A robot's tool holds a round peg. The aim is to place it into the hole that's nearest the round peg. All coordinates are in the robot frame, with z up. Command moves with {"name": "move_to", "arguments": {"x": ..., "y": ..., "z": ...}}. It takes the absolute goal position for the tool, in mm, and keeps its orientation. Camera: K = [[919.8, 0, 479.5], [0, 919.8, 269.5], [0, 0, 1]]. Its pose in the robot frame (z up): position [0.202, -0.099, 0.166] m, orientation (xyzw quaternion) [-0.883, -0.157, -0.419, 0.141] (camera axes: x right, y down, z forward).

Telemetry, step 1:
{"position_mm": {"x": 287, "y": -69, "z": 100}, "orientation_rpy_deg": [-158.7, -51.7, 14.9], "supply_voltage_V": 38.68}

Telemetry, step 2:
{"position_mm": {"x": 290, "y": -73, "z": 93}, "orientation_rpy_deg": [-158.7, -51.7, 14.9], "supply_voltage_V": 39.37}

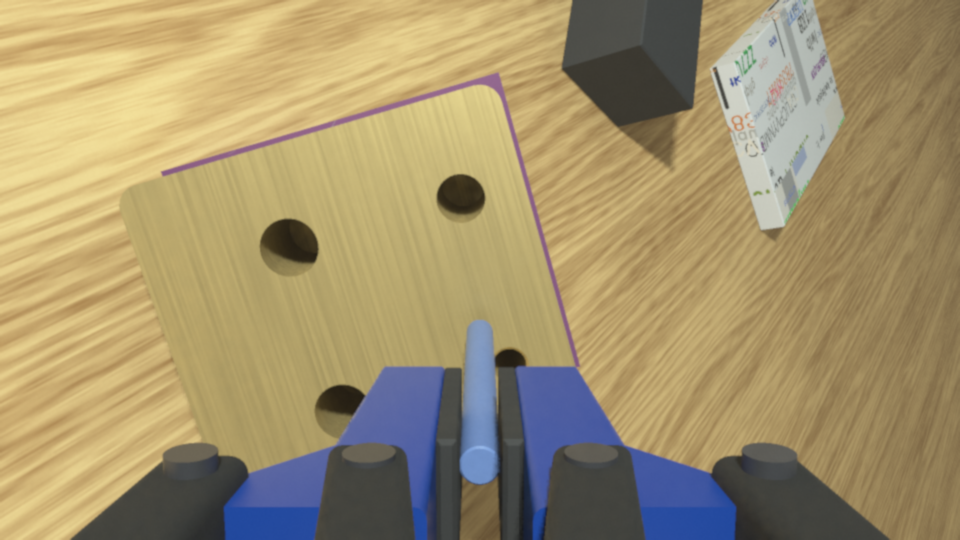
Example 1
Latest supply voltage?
39.37 V
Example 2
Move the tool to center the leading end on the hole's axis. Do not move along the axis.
{"name": "move_to", "arguments": {"x": 297, "y": -78, "z": 96}}
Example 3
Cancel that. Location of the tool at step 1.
{"x": 287, "y": -69, "z": 100}
